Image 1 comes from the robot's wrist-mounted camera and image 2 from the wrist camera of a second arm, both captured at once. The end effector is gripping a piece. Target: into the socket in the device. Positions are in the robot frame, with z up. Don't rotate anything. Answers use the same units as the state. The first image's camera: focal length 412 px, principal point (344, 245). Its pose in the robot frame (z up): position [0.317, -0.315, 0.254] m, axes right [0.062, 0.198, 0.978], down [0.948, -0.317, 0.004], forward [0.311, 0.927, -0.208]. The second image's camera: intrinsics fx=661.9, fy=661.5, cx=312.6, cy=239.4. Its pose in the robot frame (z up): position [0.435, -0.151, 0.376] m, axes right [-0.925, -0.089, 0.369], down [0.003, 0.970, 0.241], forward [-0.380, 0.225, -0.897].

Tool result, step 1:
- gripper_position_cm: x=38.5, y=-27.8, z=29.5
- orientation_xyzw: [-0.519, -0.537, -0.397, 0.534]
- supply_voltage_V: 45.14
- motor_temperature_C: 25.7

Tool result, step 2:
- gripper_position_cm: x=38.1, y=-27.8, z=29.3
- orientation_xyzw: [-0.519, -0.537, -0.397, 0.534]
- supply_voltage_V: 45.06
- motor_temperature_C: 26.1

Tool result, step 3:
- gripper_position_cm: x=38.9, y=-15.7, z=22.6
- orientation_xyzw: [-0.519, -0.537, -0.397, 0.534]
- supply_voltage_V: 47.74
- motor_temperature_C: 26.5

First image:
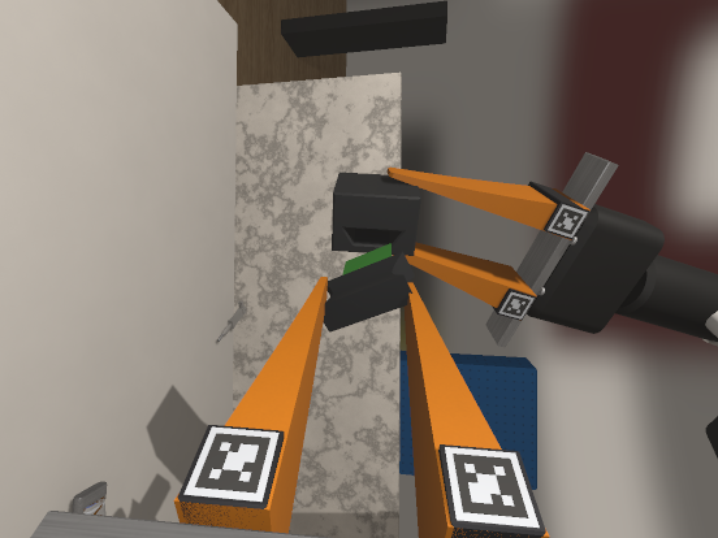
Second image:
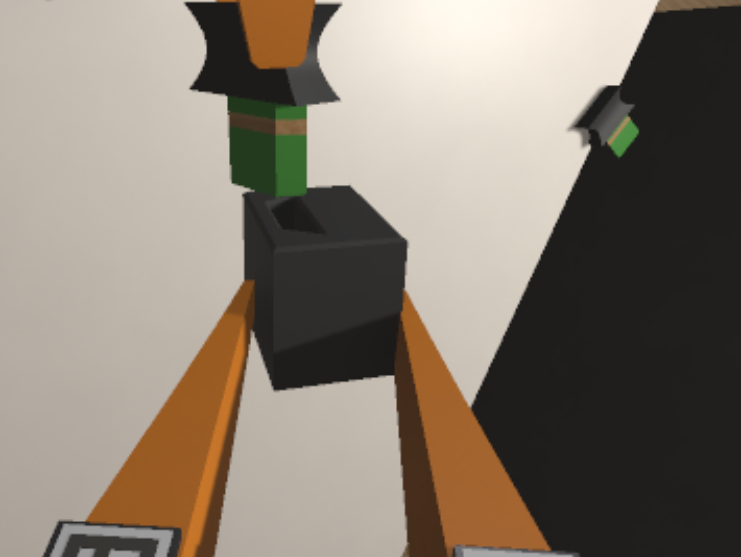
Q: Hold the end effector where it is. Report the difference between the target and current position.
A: x=0.0, y=0.0, z=0.0
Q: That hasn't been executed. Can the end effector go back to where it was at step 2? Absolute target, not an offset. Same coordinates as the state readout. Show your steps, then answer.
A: Now at x=38.9, y=-15.7, z=22.6
Move by x=-0.8, y=-12.1, z=6.7
x: 38.9 - 0.8 = 38.1
y: -15.7 - 12.1 = -27.8
z: 22.6 + 6.7 = 29.3
Final answer: x=38.1, y=-27.8, z=29.3
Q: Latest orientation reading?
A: [-0.519, -0.537, -0.397, 0.534]
